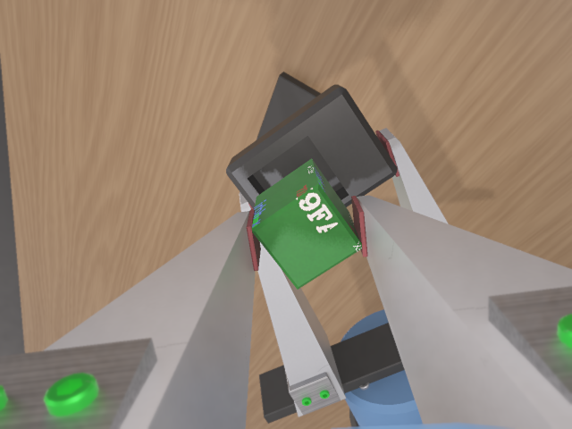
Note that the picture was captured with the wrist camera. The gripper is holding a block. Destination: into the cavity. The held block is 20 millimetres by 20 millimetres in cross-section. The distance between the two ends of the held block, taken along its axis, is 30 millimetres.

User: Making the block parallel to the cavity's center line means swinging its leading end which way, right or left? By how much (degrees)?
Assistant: 0 degrees
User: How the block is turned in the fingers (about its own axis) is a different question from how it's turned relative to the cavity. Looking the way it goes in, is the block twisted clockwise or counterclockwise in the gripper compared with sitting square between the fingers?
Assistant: It's twisted counterclockwise in the gripper.
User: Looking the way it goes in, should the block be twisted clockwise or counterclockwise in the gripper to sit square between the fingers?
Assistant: It should be twisted clockwise in the gripper.
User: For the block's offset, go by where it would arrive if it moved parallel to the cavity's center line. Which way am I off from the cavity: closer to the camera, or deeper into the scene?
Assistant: Deeper into the scene.
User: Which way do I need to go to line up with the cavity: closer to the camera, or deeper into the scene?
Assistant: Closer to the camera.
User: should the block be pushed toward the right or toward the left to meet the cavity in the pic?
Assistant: toward the left
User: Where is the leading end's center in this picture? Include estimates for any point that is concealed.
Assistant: (302, 203)
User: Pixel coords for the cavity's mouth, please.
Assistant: (298, 186)
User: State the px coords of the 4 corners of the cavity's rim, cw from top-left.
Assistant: (246, 178), (307, 135), (349, 195), (289, 234)
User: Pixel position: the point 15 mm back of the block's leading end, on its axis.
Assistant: (305, 219)
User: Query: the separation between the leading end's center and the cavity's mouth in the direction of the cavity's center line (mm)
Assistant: 11.7
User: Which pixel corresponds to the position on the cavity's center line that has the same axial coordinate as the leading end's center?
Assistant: (299, 197)
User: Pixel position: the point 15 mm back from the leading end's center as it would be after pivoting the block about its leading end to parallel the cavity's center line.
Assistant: (305, 219)
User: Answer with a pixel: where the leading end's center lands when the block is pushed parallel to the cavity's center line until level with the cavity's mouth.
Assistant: (301, 192)
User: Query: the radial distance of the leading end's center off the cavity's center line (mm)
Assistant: 2.2
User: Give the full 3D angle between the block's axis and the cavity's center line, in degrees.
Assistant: 0
